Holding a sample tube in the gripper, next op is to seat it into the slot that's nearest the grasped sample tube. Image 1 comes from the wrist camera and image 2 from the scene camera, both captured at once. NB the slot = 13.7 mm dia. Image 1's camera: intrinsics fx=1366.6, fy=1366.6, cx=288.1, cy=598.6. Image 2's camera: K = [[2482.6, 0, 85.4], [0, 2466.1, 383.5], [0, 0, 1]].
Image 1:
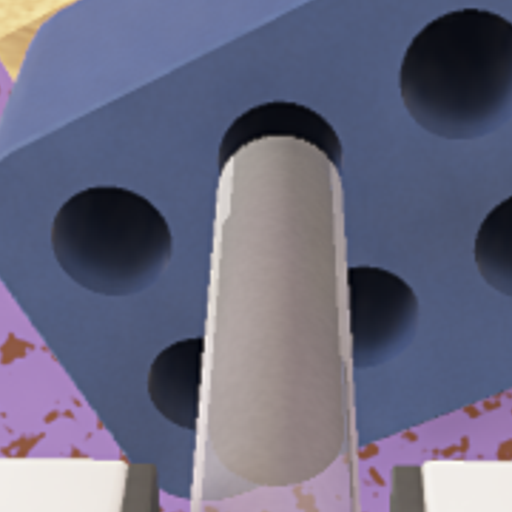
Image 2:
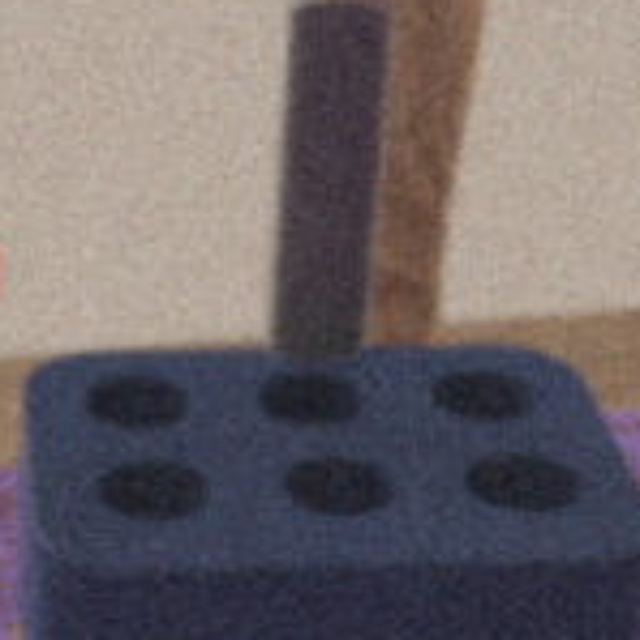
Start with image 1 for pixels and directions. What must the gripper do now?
It's lined up and straight, so push it straight in.
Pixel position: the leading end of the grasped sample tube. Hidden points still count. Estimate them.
(280, 191)
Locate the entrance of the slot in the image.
(280, 163)
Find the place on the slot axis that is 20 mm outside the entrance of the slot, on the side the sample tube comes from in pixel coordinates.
(278, 253)
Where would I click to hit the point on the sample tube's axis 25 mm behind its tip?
(278, 317)
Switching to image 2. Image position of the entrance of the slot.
(312, 398)
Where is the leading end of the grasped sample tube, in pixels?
(315, 349)
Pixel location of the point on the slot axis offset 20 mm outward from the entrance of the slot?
(321, 252)
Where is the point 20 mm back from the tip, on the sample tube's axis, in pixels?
(326, 200)
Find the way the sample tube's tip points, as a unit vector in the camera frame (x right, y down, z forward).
[-0.02, 0.88, 0.47]
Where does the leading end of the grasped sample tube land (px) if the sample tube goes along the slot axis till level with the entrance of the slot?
(312, 398)
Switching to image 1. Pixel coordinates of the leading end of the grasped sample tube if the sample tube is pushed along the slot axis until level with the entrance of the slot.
(280, 162)
